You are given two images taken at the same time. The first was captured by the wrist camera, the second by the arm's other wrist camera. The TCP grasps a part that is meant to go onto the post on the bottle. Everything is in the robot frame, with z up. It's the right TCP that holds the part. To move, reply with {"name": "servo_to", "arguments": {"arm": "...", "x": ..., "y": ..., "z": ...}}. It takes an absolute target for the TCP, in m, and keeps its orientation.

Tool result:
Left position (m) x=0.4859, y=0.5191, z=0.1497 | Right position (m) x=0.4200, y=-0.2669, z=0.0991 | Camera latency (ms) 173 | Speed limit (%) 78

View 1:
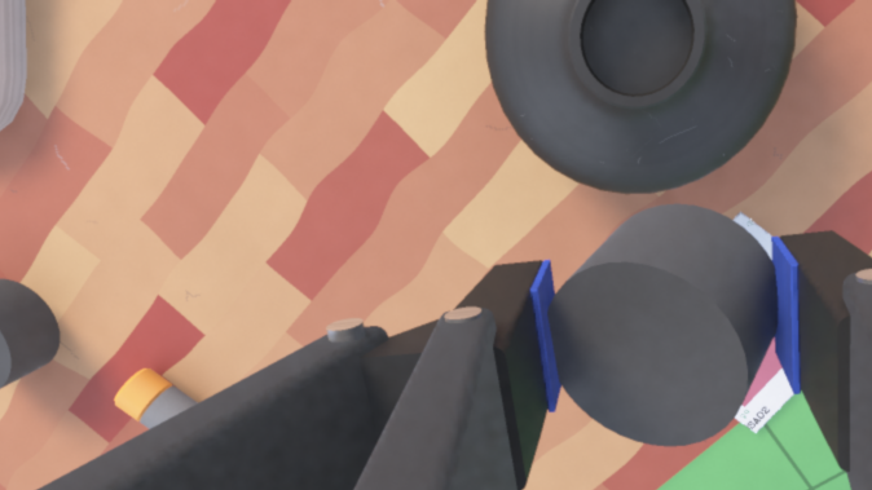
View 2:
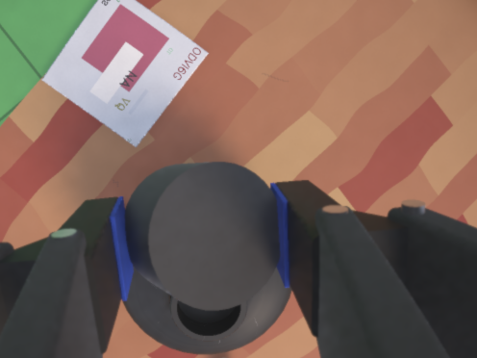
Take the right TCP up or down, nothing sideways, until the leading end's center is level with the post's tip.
{"name": "servo_to", "arguments": {"arm": "right", "x": 0.4200, "y": -0.2669, "z": 0.0625}}

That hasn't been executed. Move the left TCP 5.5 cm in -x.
{"name": "servo_to", "arguments": {"arm": "left", "x": 0.4309, "y": 0.5191, "z": 0.1497}}
